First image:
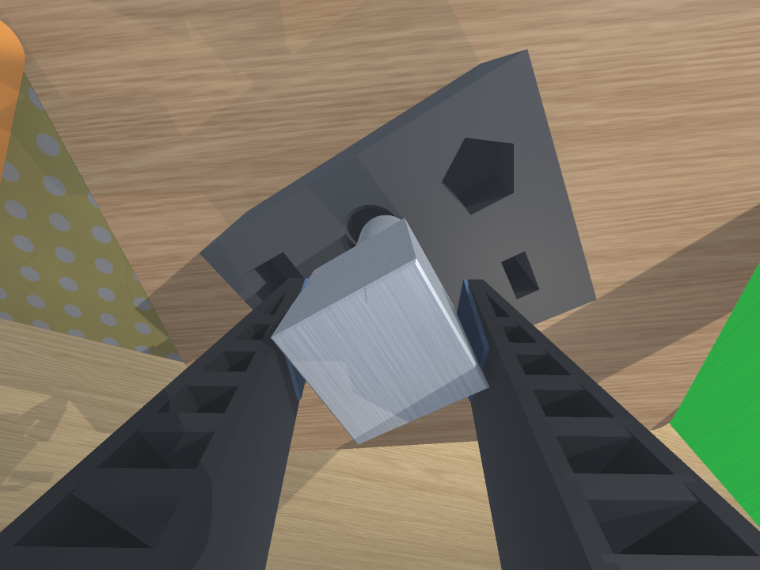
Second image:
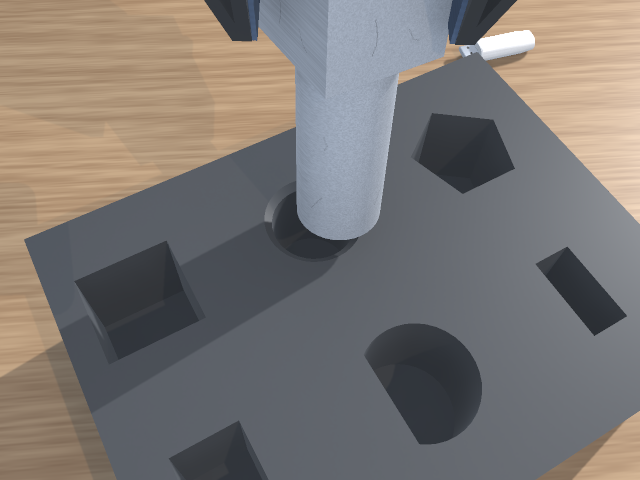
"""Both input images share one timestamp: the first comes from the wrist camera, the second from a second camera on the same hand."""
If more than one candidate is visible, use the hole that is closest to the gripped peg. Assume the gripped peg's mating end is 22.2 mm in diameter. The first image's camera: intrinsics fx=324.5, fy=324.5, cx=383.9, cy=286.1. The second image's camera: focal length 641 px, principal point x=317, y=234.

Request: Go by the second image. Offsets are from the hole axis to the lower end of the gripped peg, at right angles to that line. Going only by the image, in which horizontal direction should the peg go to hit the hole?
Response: Leftward
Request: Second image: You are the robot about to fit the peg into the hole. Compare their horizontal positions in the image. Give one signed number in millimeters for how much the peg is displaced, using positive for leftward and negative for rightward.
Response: -6.5 mm
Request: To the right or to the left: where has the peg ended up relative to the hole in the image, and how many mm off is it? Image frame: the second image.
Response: To the right, 6.5 mm
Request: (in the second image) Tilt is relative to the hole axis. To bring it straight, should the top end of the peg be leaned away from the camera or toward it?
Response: Lean it 9 degrees toward the camera.
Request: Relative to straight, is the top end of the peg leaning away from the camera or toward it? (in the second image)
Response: It leans 9 degrees away from the camera.
